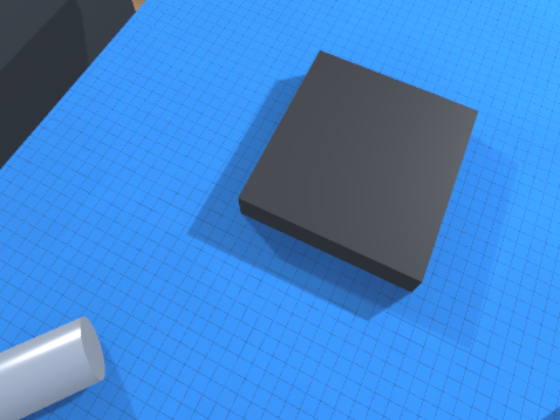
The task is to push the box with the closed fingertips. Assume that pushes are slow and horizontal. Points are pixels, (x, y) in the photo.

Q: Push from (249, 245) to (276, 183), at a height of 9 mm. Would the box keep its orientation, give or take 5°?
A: No
